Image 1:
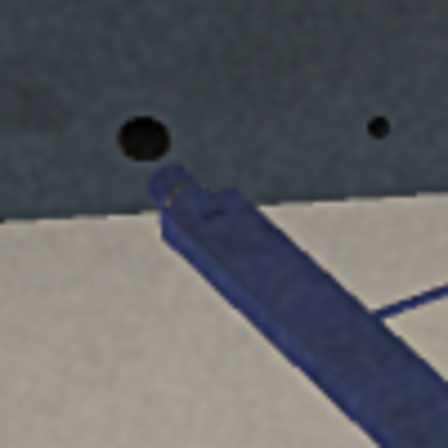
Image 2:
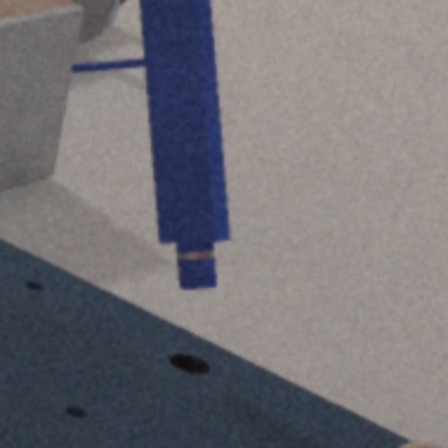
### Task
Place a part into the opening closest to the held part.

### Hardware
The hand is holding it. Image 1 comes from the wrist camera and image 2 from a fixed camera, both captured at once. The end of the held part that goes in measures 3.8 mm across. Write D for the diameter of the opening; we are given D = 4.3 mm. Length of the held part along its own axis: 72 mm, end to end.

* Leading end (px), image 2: (198, 287)
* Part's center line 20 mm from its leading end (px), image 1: (306, 313)
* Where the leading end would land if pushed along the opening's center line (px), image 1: (156, 135)
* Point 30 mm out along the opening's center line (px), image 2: (260, 87)
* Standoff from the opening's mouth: 8.2 mm
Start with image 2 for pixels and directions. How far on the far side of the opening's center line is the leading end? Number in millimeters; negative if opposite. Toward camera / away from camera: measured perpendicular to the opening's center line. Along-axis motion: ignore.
+0.2
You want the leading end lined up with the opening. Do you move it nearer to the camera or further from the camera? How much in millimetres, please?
0.2 mm nearer
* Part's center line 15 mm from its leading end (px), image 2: (186, 138)
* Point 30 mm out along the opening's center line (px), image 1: (187, 337)
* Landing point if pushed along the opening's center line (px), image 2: (179, 360)
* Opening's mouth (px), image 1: (144, 139)
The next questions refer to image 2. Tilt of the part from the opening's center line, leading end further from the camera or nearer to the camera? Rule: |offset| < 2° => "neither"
Nearer
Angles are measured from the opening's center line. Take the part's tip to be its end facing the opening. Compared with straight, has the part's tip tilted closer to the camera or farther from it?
Closer to the camera.
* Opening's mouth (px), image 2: (189, 363)
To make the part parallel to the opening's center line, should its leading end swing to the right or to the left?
Left
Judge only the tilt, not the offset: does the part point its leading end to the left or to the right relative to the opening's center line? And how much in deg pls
19° right
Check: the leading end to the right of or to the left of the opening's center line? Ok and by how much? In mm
1.0 mm left
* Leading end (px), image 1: (167, 183)
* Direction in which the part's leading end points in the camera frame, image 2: [0.08, 1.00, -0.01]
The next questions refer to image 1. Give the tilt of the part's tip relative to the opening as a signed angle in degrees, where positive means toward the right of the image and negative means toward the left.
-23°
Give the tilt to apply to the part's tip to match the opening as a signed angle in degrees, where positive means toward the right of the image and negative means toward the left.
+23°
